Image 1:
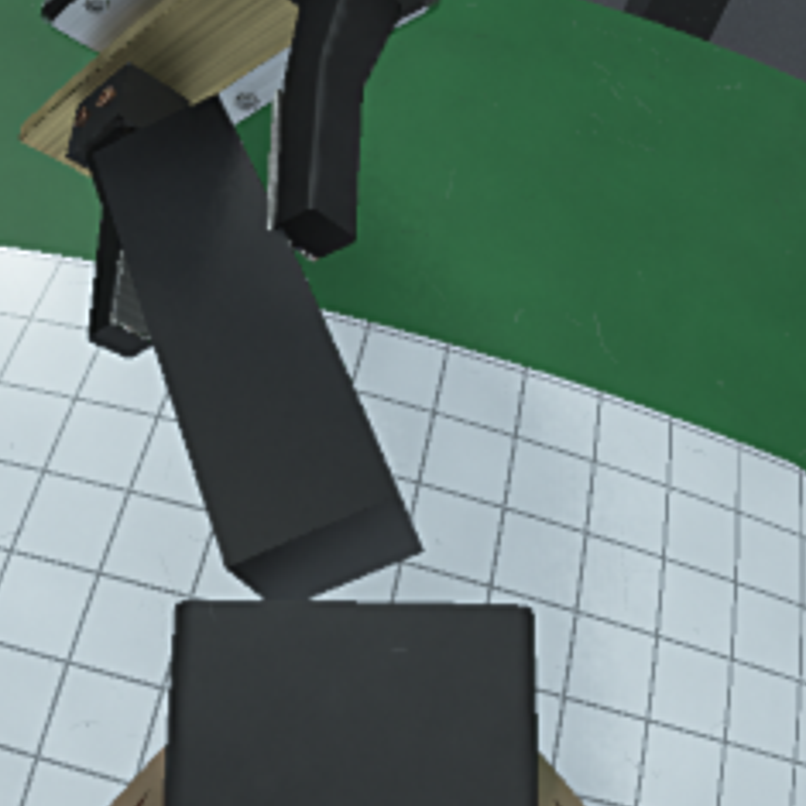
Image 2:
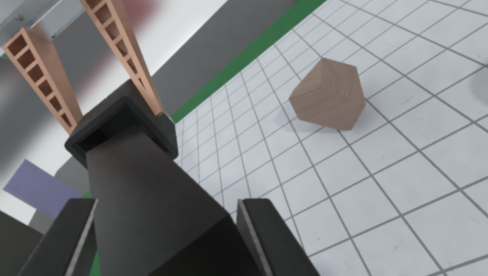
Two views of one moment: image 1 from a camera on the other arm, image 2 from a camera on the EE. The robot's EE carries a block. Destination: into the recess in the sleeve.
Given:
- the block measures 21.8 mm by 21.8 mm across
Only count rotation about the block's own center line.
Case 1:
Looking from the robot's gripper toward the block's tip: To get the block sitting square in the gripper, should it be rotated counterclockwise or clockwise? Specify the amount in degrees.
28.6° clockwise
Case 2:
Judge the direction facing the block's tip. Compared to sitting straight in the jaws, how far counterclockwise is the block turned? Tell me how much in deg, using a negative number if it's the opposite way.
-28.6
